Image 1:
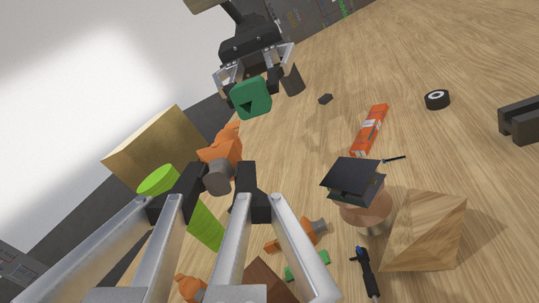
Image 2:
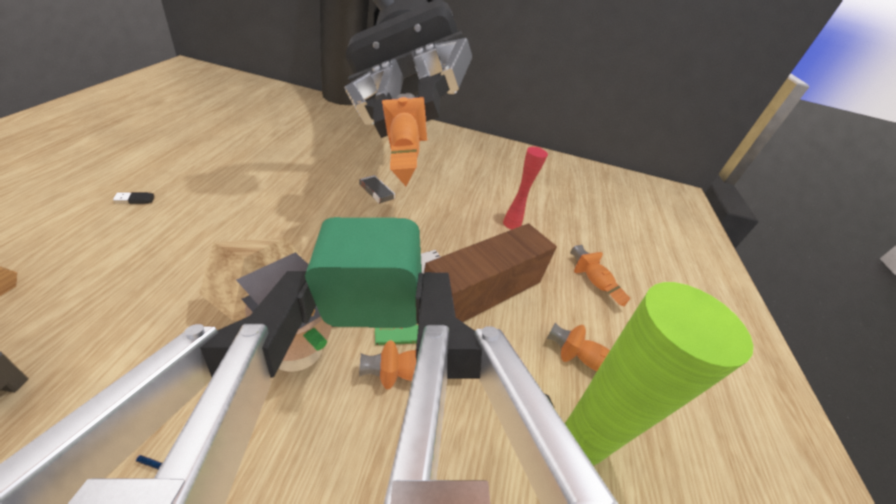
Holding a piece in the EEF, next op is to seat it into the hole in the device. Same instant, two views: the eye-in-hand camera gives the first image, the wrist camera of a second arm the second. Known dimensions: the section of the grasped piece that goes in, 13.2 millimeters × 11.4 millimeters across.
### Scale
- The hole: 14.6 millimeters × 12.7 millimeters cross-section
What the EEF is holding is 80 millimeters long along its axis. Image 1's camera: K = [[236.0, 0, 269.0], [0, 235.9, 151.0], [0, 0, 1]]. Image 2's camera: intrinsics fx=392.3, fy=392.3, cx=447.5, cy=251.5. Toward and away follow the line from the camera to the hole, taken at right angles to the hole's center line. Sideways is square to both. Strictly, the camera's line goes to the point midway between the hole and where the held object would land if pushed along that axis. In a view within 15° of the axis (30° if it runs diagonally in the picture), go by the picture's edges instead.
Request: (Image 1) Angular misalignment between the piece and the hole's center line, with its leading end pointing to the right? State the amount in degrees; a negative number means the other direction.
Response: -5

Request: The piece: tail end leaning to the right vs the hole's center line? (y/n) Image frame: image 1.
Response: Yes
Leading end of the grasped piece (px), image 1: (234, 125)
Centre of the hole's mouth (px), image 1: (246, 107)
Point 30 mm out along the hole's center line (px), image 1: (241, 116)
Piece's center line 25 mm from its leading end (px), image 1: (230, 139)
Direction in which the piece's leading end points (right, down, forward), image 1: [-0.01, -0.49, 0.87]
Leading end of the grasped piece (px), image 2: (404, 175)
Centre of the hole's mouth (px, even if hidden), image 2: (390, 257)
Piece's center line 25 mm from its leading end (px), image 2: (404, 149)
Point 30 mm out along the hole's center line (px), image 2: (397, 207)
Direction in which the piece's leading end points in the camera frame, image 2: [0.06, 0.69, -0.72]
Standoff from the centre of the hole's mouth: 53.5 mm
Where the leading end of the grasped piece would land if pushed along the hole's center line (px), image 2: (393, 255)
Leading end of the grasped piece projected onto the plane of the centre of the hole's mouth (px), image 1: (245, 106)

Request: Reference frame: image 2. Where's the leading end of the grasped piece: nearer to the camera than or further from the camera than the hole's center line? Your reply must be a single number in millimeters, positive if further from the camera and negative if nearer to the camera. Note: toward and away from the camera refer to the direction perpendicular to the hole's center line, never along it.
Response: -1.1

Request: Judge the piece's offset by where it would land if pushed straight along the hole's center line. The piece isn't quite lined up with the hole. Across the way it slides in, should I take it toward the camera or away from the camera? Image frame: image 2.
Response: away

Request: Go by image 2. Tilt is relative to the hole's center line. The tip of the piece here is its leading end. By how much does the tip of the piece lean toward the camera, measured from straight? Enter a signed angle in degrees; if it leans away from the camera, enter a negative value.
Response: 4°

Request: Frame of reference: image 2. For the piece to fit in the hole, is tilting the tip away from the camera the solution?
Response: Yes

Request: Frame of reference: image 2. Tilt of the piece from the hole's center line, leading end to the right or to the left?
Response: Right

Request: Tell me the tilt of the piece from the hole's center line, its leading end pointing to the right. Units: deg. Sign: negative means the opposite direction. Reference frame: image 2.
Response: 3
